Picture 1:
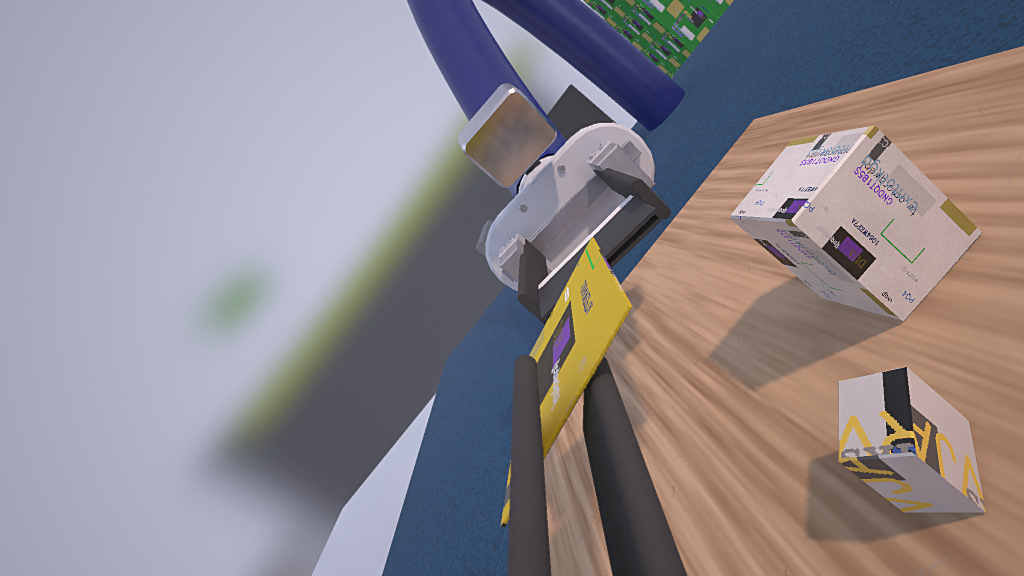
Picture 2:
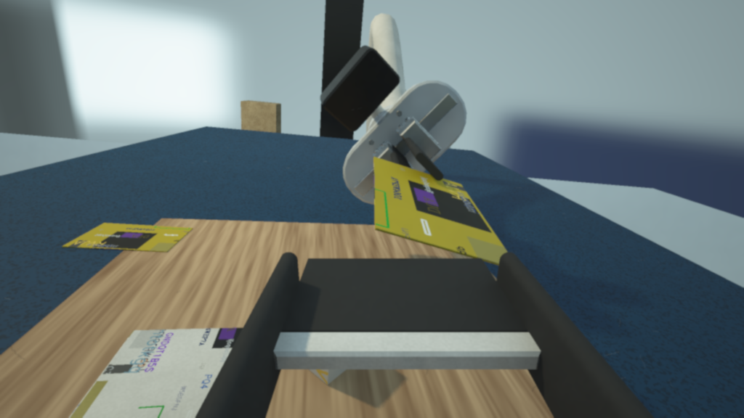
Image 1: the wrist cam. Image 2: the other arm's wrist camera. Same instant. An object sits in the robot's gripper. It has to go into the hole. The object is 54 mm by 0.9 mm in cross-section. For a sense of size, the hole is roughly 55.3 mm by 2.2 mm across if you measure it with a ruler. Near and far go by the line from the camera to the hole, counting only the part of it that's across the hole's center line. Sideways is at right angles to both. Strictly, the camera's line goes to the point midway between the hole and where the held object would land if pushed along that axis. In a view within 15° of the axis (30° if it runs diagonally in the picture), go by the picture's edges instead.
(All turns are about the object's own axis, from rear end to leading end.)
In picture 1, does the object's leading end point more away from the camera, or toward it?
Away

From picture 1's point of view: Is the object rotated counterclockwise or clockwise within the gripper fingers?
Clockwise
